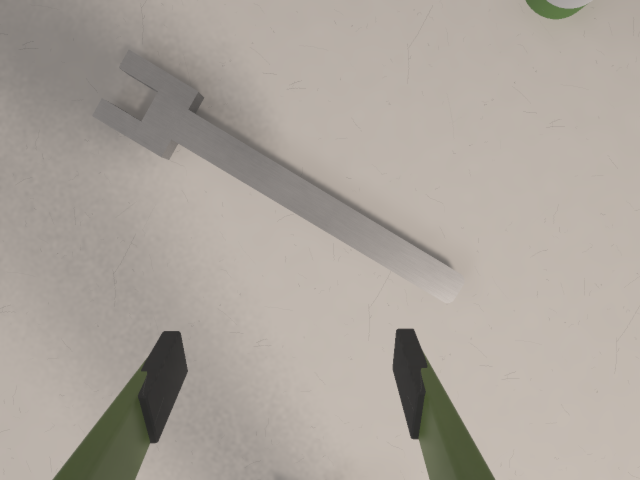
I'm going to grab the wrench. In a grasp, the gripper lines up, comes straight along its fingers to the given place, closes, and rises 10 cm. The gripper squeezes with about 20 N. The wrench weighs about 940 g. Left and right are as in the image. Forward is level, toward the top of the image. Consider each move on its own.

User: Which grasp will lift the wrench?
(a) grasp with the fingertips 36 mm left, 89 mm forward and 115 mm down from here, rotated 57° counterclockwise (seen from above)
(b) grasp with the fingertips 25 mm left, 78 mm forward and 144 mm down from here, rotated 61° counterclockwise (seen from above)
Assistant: (b)

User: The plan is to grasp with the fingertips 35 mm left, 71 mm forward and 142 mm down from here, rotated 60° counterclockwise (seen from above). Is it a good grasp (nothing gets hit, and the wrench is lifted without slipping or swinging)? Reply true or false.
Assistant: true

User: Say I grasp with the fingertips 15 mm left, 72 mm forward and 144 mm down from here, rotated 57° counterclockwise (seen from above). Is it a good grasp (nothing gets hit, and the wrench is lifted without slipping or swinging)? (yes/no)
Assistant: yes

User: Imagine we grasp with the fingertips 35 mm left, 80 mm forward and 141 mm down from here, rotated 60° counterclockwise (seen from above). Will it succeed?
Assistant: Yes

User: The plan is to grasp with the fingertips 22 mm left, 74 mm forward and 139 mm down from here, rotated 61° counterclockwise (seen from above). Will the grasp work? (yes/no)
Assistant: yes

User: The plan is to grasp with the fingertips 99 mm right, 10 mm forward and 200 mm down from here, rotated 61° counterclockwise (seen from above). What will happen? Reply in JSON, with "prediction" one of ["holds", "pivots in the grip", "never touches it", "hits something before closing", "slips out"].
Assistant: {"prediction": "hits something before closing"}

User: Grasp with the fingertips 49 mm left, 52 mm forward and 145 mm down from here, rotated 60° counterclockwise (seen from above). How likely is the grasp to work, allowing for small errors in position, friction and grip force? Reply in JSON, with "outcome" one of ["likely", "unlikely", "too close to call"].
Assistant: {"outcome": "unlikely"}

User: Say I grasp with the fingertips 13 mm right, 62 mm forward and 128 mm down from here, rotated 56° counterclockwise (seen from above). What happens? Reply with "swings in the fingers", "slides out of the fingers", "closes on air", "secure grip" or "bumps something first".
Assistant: closes on air

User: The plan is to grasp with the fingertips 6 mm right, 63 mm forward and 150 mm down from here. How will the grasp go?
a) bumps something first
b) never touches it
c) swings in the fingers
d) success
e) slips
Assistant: a

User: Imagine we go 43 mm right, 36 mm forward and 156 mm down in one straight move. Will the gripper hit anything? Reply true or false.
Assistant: true
